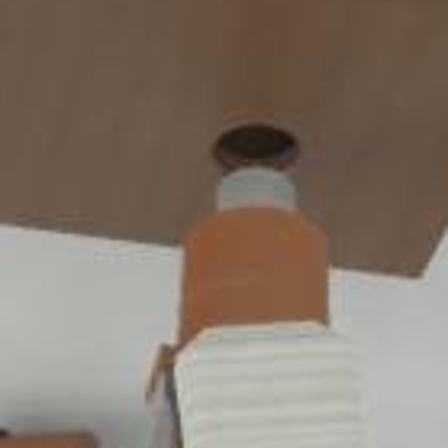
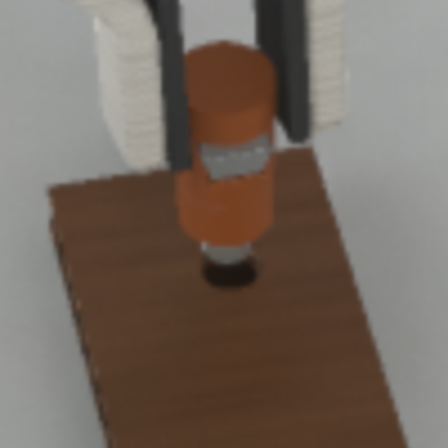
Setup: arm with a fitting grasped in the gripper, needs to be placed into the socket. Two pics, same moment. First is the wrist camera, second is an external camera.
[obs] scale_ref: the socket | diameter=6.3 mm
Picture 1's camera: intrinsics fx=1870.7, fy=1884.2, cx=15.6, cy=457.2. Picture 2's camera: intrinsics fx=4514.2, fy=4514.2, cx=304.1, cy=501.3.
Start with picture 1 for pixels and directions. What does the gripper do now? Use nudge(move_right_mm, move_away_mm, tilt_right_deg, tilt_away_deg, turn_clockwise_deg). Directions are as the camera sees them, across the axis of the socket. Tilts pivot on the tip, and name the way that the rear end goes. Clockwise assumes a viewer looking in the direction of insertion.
nudge(0.0, 0.3, 0, 0, 0)
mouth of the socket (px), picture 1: [256, 154]
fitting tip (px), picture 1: [256, 190]
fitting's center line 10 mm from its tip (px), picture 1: [254, 306]
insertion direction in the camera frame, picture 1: [0.08, -0.88, 0.48]
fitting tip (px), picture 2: [226, 245]
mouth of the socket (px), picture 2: [230, 266]
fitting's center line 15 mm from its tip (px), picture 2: [224, 148]
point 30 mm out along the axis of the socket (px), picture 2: [228, 69]
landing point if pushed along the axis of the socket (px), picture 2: [227, 267]
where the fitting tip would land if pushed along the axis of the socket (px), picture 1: [256, 151]
